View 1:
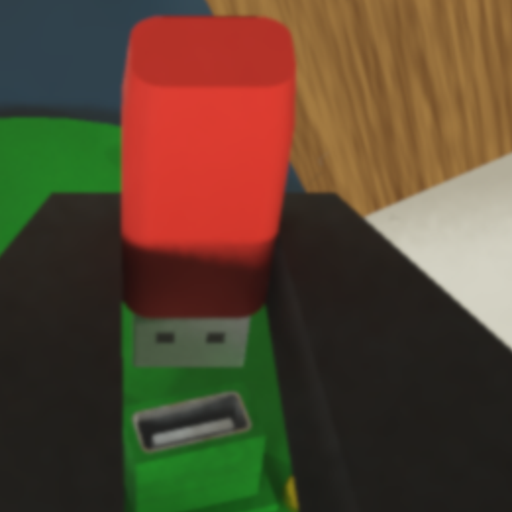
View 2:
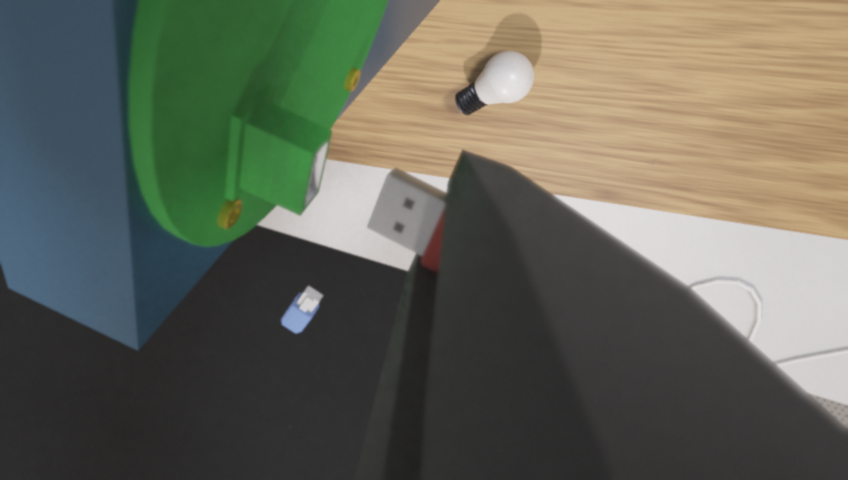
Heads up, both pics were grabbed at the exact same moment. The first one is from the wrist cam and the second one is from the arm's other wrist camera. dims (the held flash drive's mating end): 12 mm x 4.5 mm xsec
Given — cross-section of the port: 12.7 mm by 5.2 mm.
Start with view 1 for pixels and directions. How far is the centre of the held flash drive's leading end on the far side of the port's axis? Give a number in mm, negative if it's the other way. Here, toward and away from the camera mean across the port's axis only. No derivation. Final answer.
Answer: 0.5

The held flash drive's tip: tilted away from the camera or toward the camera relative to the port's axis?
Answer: Away

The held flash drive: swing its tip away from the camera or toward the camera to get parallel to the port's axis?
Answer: Toward

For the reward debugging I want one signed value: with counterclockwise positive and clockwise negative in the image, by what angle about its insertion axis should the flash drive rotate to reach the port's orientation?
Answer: 14°

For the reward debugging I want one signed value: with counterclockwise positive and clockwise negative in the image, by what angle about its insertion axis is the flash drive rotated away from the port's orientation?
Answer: -14°
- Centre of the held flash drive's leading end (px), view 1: (187, 351)
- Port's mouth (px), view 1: (191, 421)
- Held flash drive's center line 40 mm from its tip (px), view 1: (210, 77)
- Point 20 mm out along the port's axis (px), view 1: (198, 312)
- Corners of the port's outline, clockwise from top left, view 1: (133, 415), (235, 393), (249, 427), (145, 451)
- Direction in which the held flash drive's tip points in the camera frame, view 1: [0.00, 0.63, 0.78]
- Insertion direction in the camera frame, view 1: [0.01, 0.67, 0.74]
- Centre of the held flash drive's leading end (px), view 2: (380, 197)
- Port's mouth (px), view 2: (316, 174)
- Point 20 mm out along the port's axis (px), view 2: (413, 218)
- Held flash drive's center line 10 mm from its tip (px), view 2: (428, 221)
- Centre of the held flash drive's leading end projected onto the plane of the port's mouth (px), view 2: (318, 169)
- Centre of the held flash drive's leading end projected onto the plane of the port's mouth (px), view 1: (183, 417)
